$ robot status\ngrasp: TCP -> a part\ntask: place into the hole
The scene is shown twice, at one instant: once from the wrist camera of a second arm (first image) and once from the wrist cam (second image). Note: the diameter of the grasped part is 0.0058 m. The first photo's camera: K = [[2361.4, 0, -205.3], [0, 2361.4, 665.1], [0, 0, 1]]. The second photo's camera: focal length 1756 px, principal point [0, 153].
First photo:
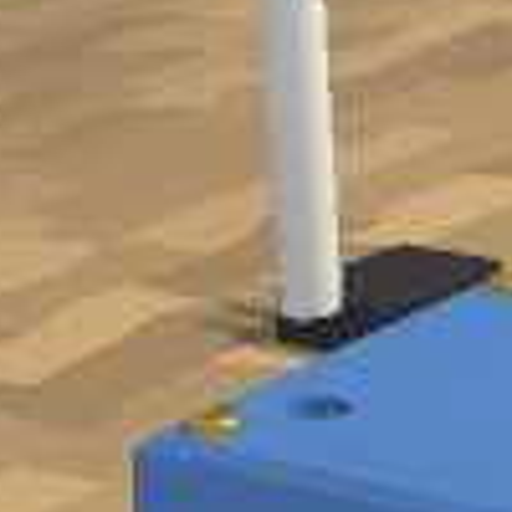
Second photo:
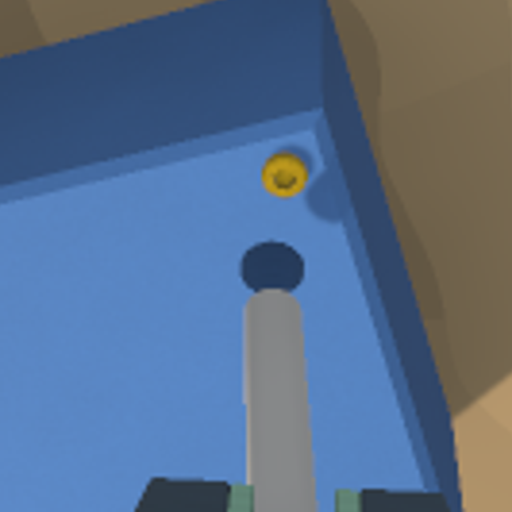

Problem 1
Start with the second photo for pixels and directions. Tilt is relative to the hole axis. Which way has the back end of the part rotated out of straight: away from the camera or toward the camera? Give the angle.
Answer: Toward the camera, 4.5°
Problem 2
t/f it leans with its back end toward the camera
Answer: true
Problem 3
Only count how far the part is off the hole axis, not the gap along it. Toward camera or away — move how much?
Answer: 0.9 mm away from the camera.
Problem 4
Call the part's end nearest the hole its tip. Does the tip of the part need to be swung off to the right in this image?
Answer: Yes.
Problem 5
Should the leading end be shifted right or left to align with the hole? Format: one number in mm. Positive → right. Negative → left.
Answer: -0.1
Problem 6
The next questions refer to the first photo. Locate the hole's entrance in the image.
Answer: [316, 407]
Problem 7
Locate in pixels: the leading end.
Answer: [310, 309]
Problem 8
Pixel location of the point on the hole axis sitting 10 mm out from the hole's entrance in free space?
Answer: [318, 308]
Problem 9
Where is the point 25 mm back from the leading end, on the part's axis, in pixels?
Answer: [293, 47]
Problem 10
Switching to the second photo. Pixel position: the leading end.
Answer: [272, 314]
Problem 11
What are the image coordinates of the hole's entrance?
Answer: [272, 269]
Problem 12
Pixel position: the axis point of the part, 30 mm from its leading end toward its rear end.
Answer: [280, 483]
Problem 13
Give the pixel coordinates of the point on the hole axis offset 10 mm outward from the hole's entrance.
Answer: [270, 321]
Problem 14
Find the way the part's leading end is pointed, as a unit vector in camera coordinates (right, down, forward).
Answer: [0.12, -0.40, 0.91]
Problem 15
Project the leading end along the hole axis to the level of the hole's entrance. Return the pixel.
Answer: [273, 262]
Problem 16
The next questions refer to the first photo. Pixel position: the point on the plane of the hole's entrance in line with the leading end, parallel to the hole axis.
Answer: [308, 408]
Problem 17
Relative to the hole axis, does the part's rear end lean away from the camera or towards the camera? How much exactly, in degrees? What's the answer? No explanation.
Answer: towards, 1.4°
